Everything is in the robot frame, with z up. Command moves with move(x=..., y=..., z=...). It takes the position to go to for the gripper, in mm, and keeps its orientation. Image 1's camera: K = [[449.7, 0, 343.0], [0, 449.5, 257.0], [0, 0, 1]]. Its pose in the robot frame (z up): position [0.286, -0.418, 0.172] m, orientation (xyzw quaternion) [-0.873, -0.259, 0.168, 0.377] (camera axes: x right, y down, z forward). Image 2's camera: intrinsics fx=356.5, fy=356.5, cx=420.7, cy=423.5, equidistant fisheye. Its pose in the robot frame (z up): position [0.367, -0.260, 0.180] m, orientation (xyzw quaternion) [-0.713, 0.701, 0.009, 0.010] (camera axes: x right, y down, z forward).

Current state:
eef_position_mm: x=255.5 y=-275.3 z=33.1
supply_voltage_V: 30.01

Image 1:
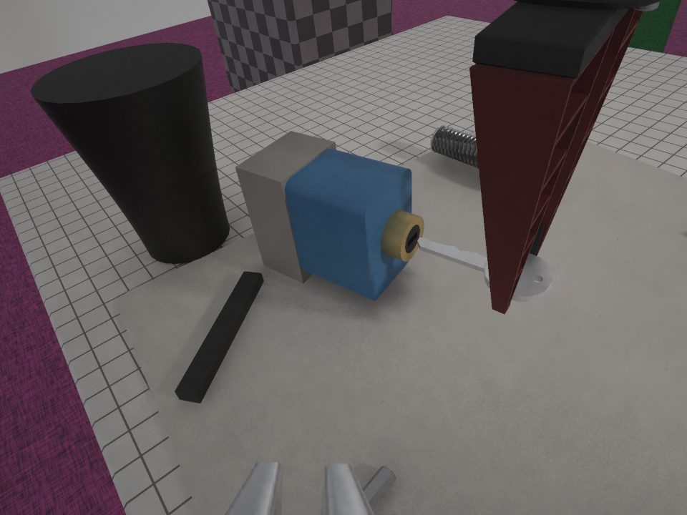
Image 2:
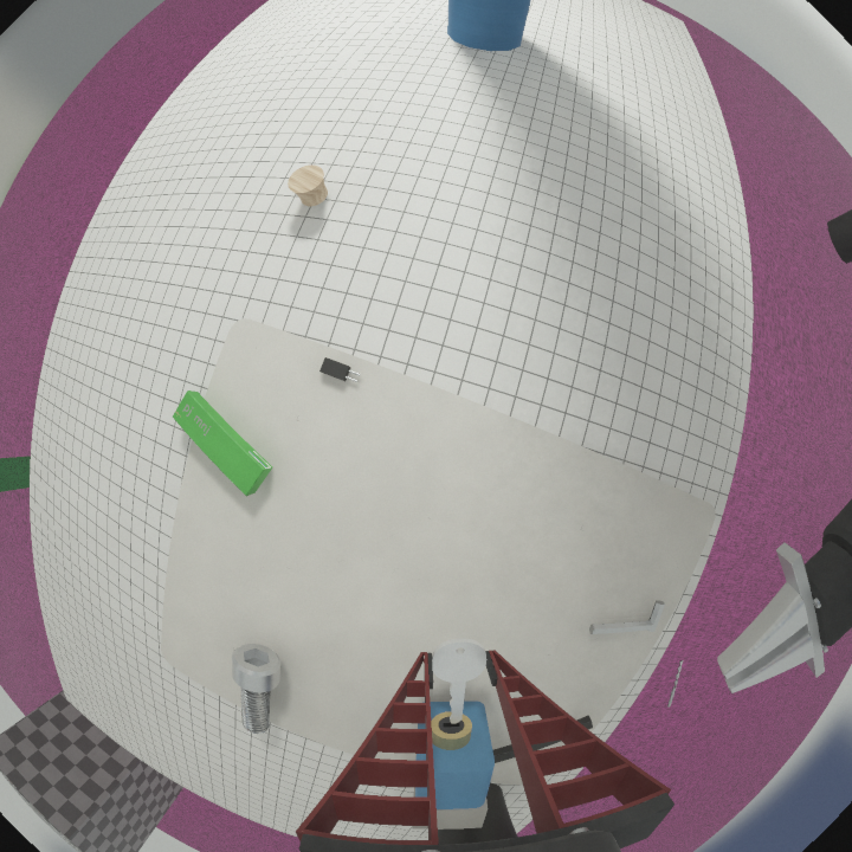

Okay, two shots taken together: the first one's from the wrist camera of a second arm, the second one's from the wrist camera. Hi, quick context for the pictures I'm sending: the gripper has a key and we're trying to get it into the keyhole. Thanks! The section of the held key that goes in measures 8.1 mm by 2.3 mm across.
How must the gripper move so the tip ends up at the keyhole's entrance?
move(x=251.9, y=-274.4, z=32.0)
